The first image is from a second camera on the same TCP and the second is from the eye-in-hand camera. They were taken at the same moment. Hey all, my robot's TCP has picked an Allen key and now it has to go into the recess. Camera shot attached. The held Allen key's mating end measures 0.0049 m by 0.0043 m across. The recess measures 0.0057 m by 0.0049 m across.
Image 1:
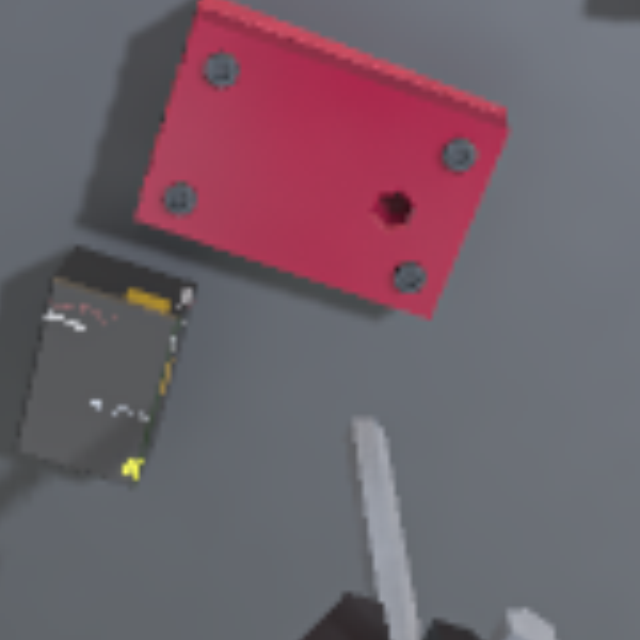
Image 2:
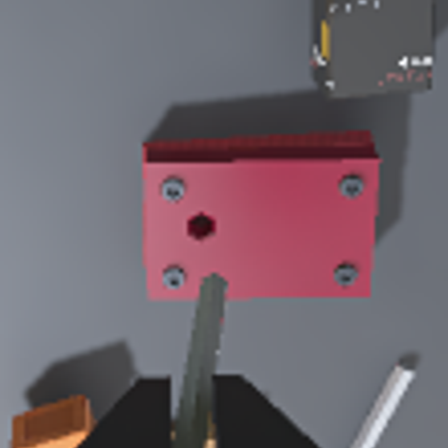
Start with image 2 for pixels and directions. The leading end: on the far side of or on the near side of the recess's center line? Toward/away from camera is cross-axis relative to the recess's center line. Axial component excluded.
near side

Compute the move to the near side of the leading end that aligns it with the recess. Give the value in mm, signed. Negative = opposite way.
-11.9

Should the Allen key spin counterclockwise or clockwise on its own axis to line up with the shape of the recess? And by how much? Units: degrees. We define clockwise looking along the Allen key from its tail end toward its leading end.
Hard to tell from this view: probably between 25 deg clockwise and 14 deg counterclockwise. A closer look or another angle would help.

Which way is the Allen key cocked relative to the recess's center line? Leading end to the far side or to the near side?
far side

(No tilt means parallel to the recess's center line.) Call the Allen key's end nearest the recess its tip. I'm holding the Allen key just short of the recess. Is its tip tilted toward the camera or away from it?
Away from the camera.

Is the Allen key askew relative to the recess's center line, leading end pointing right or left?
right

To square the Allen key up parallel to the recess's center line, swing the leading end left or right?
left
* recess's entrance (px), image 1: (393,211)
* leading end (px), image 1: (364,432)
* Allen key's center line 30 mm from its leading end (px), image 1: (387,585)
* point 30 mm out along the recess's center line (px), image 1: (397,288)
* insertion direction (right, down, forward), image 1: [0.02, -0.49, 0.87]
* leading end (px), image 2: (214,285)
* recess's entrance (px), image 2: (201,227)
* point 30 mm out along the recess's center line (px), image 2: (207,296)
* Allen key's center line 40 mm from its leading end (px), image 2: (195,408)
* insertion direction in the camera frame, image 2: [0.02, -0.46, 0.89]
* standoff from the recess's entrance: 48.8 mm
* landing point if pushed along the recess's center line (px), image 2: (203,172)
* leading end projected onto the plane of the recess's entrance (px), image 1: (363,282)
